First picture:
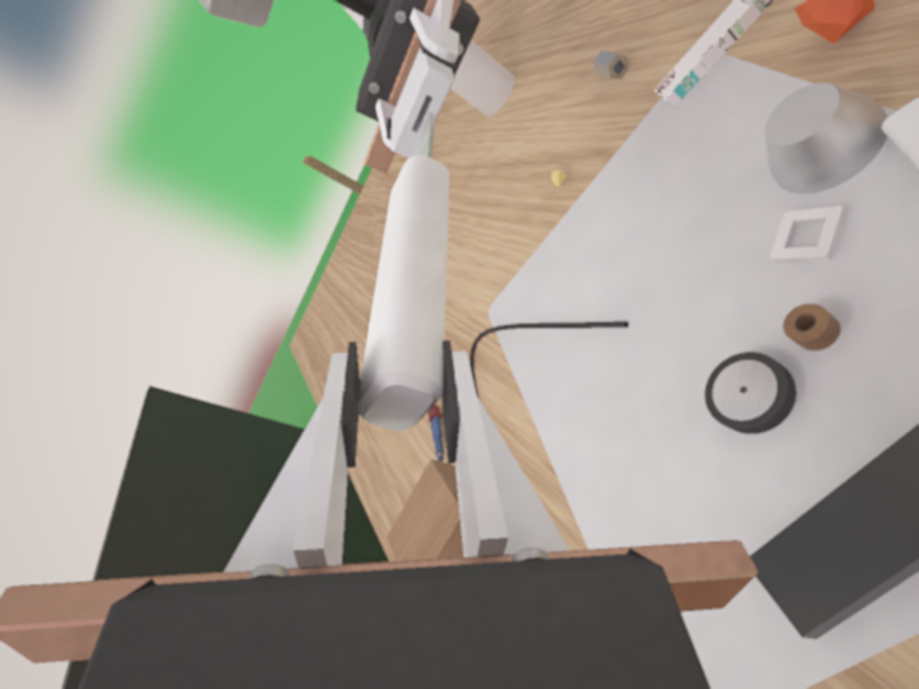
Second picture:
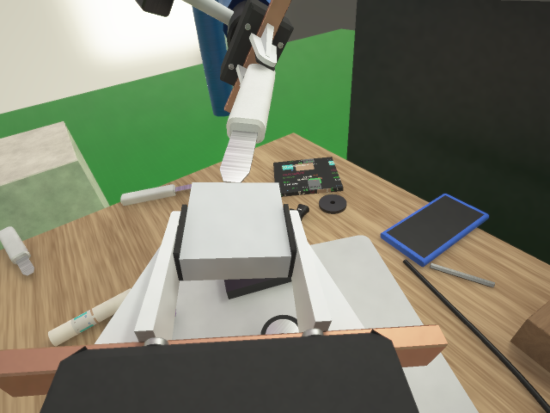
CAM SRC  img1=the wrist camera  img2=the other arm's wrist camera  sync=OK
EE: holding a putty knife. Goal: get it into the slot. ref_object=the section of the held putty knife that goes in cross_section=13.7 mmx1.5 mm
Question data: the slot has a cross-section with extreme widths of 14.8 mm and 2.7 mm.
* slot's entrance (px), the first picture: [421, 114]
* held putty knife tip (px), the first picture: [426, 119]
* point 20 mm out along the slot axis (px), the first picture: [424, 132]
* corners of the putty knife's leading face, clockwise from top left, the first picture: [429, 110], [431, 111], [423, 128], [421, 127]
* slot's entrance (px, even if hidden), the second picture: [234, 191]
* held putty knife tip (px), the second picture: [231, 182]
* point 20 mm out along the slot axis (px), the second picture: [234, 164]
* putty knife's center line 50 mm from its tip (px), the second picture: [246, 126]
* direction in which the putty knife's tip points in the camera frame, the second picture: [-0.07, 0.68, -0.73]
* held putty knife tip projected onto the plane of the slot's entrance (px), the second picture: [231, 193]
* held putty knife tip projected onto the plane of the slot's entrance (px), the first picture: [425, 112]
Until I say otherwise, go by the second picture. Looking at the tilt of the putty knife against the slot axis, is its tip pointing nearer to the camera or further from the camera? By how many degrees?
further, 2 deg
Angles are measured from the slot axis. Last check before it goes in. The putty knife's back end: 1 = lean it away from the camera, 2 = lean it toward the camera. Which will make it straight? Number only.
1
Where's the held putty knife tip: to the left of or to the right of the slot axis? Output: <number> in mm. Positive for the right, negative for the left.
-1
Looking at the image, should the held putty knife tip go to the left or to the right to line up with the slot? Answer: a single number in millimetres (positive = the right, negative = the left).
+1
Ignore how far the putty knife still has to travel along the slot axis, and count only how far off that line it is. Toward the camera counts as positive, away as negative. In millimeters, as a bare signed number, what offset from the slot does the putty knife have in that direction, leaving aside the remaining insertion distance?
-1
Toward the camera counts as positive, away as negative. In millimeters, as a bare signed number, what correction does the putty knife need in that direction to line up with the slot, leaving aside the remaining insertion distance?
1
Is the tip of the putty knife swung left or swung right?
It's swung left.
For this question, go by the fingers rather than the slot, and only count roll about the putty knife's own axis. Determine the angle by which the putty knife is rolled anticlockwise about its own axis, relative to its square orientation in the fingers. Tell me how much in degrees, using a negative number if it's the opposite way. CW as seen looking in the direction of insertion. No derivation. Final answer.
-24
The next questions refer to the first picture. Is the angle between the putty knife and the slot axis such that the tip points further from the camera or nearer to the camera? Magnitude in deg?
nearer, 7 deg
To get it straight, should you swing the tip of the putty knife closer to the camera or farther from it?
farther
